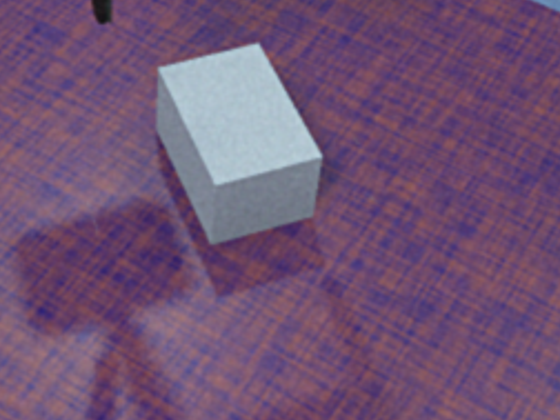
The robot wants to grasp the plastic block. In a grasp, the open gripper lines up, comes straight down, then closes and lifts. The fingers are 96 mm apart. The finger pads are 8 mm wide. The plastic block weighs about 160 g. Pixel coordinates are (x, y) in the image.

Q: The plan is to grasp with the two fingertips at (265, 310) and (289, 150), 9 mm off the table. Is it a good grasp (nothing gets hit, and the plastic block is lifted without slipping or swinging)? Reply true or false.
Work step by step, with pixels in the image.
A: Way in: a finger hits the plastic block at (289, 100).
Answer: false
